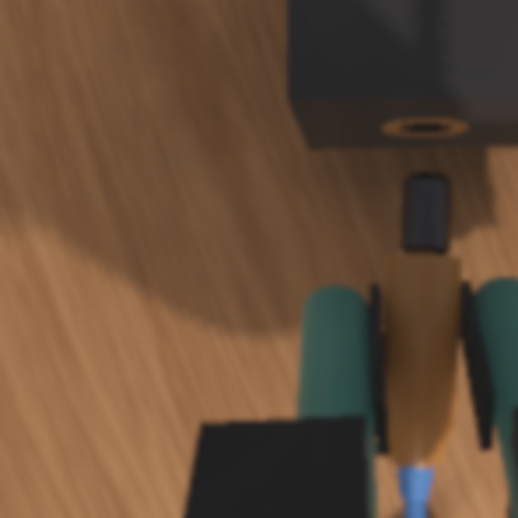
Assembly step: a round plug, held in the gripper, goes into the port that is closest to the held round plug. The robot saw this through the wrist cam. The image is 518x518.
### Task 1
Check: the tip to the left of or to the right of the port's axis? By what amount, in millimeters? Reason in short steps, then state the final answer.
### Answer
Tip at [428, 175], port at [425, 127]
Gap along the axis ≈ 8.5 mm
Pushed straight in, it lands at [427, 126]
Its miss has a component of 2.2 px right
Scale that way ≈ 5.82 px/mm
Offset = 2.2 / 5.82 = 0.4 mm
=> 0.4 mm right
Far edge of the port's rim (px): [425, 133]
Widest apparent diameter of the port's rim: 53 px
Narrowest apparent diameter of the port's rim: 11 px
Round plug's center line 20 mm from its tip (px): [423, 292]
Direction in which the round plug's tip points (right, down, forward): [0.04, -1.00, 0.00]
